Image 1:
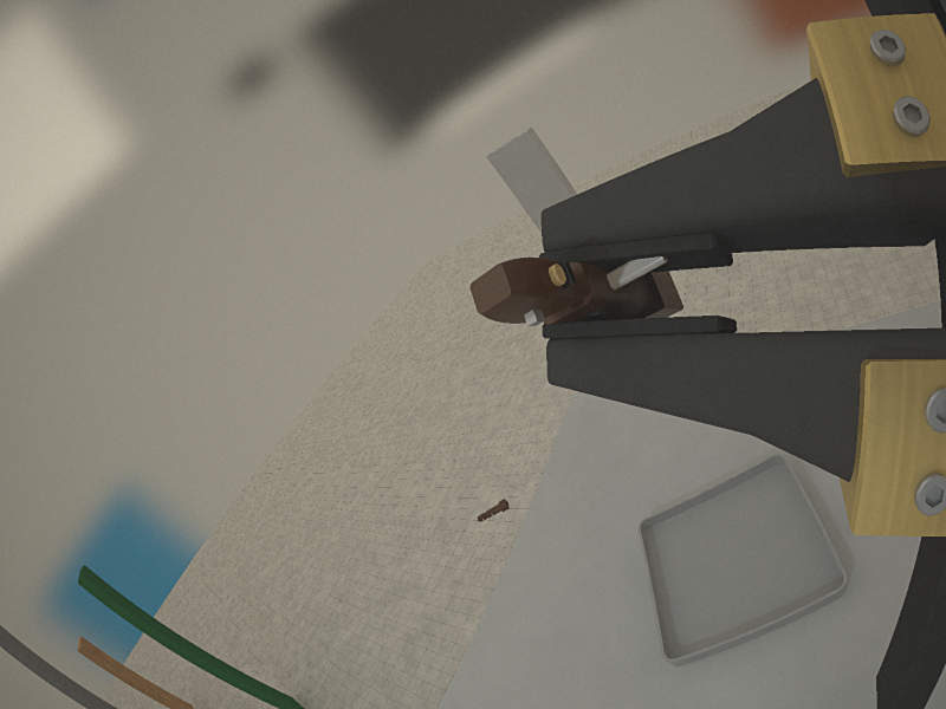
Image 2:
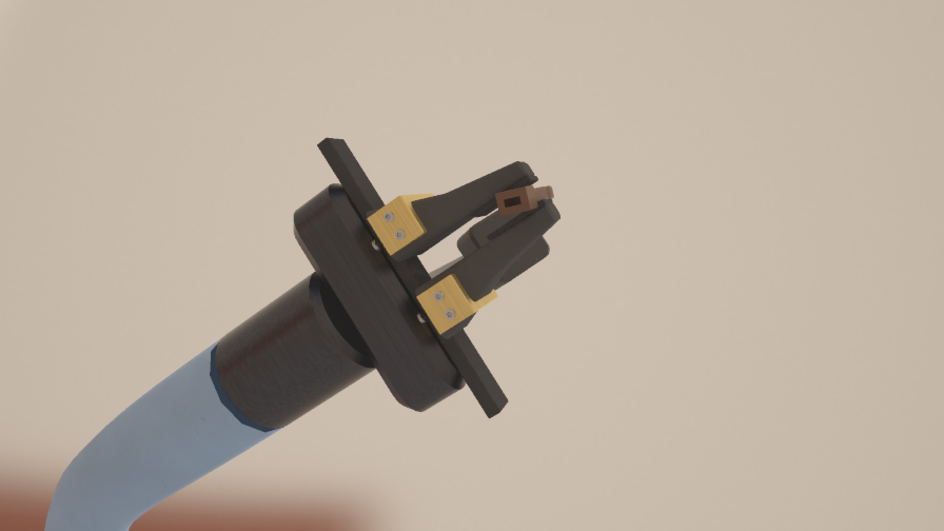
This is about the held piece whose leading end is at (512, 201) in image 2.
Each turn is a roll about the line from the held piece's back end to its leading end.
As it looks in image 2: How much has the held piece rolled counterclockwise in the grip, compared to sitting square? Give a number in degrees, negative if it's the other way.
-21
